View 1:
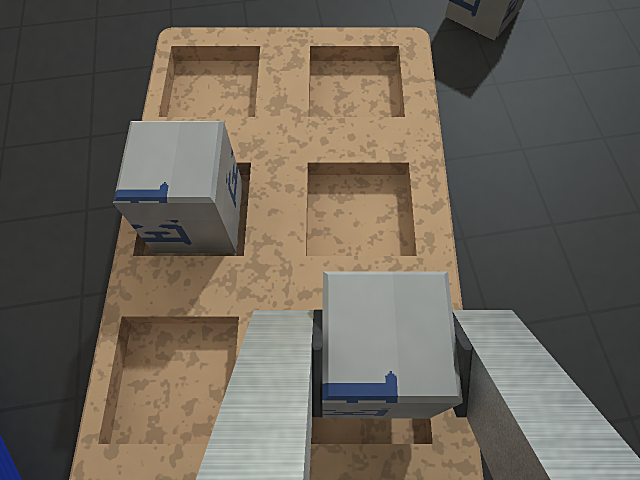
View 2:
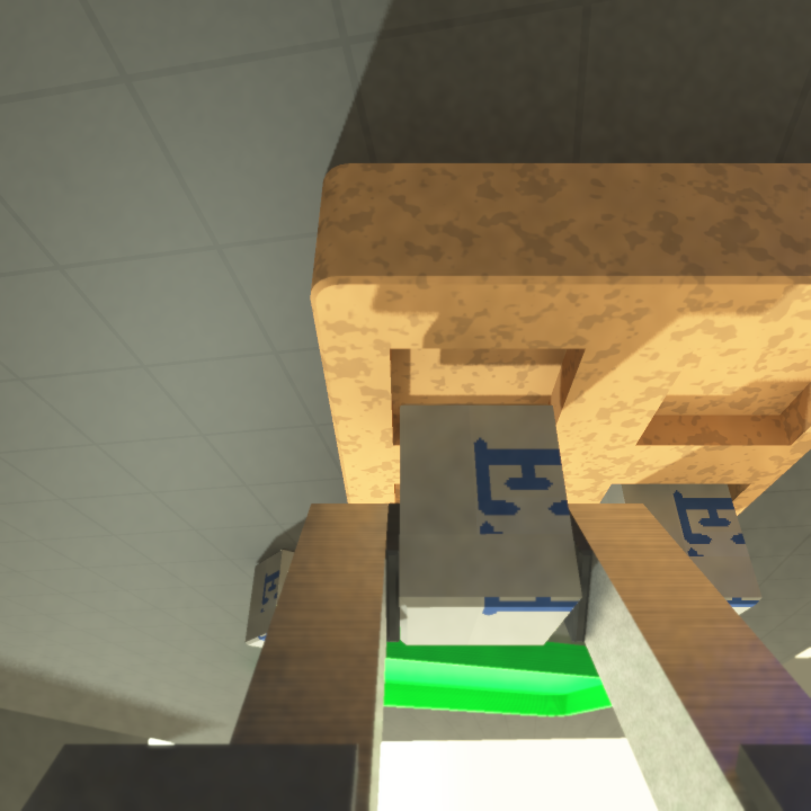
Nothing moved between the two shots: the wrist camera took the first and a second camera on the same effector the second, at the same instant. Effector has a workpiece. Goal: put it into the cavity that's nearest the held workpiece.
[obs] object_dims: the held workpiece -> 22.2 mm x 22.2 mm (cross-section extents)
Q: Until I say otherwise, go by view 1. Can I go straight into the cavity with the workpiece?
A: Yes. It's lined up and straight, so guide it straight in.
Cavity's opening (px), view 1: (365, 376)
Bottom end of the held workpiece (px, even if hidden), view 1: (374, 365)
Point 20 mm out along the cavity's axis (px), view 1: (372, 359)
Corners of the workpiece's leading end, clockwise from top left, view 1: (328, 320), (416, 320), (423, 414), (328, 414)
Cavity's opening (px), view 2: (478, 402)
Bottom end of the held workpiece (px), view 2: (469, 438)
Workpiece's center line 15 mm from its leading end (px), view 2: (475, 525)
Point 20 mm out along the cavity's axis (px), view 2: (486, 516)
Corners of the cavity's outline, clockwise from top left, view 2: (389, 348), (585, 348), (548, 445), (392, 445)
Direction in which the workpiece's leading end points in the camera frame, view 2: [0.00, -0.84, 0.55]
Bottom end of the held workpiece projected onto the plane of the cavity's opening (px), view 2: (467, 407)
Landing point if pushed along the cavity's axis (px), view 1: (371, 370)

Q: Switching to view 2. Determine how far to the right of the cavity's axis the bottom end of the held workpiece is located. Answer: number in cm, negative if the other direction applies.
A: -0.18

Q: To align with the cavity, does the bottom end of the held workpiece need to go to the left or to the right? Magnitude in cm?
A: 0.18 cm right
